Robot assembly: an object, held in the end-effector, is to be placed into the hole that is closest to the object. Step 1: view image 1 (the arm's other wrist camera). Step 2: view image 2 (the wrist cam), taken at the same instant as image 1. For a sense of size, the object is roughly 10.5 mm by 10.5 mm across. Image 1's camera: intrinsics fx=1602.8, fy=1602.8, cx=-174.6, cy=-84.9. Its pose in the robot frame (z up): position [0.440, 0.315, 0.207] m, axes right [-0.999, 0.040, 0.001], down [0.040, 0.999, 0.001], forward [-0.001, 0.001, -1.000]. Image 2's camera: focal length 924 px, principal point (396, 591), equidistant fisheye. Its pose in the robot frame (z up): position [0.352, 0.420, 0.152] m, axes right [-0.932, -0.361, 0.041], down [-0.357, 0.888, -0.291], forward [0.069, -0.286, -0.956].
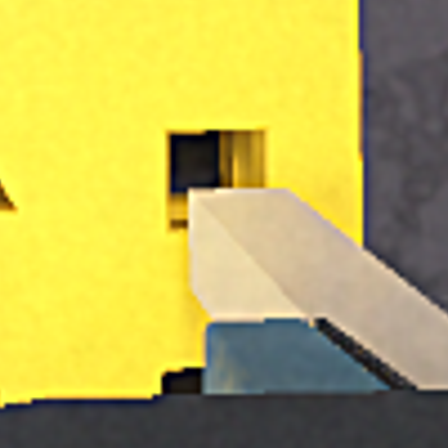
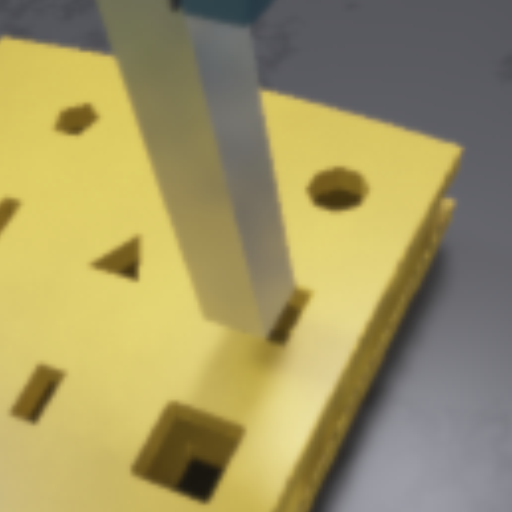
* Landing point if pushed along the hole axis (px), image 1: (220, 223)
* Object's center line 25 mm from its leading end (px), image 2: (221, 193)
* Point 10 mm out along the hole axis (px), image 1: (241, 196)
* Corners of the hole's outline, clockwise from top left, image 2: (252, 272), (312, 292), (283, 344), (222, 323)
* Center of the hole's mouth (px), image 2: (267, 307)
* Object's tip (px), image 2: (250, 302)
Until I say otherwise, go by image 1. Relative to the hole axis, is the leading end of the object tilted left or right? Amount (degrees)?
3° right
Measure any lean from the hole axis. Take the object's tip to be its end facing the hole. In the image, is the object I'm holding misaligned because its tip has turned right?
Yes
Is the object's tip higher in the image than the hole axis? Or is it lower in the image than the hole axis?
Lower
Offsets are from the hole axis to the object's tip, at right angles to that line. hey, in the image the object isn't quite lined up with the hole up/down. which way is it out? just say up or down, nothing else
down
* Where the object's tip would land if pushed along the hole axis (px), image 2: (254, 330)
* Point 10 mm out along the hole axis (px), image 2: (262, 270)
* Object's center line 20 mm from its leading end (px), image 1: (281, 283)
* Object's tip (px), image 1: (238, 238)
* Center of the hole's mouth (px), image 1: (218, 180)
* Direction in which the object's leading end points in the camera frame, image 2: [0.02, 0.30, 0.95]
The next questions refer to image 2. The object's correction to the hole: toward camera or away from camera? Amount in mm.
Away from camera, 4 mm.
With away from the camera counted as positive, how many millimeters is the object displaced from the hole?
-4 mm
